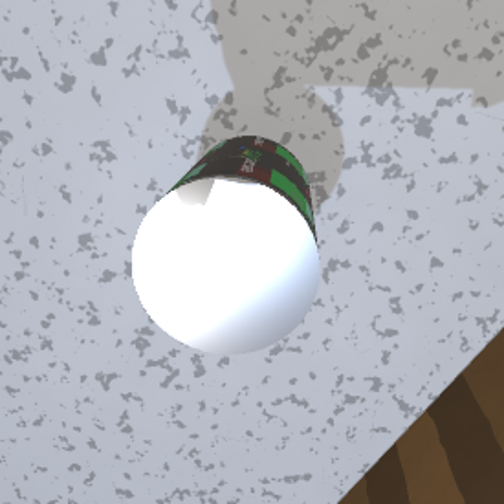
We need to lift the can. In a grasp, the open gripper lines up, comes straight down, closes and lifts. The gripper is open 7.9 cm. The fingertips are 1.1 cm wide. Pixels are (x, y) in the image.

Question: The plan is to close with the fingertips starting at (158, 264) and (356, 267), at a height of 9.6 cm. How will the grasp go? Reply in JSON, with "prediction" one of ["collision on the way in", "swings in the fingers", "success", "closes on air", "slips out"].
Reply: {"prediction": "collision on the way in"}
